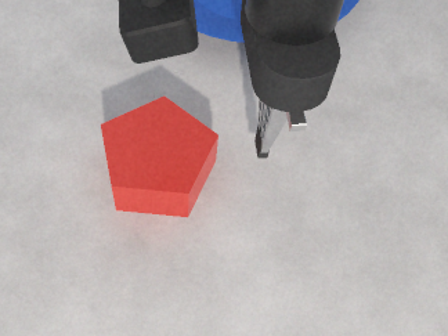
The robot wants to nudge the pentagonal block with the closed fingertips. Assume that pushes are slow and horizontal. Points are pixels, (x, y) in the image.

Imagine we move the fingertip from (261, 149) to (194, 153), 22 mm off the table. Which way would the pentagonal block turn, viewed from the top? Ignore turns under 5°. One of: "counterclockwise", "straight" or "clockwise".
straight
